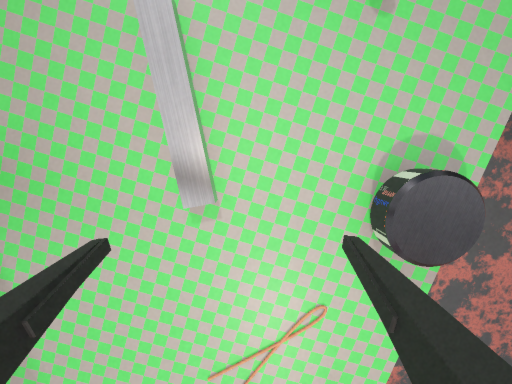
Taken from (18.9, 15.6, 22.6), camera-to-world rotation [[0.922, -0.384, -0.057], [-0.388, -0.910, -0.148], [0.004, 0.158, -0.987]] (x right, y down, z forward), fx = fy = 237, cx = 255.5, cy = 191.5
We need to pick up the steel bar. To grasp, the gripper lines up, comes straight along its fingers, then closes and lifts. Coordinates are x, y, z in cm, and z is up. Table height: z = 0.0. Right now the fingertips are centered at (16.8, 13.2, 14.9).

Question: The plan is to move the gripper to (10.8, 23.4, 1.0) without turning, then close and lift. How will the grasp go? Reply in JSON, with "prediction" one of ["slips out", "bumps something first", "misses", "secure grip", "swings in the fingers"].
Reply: {"prediction": "bumps something first"}

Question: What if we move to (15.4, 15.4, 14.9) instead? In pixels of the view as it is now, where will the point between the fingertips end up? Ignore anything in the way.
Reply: (158, 200)

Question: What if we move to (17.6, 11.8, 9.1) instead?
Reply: (260, 221)

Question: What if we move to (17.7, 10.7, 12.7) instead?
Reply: (271, 267)
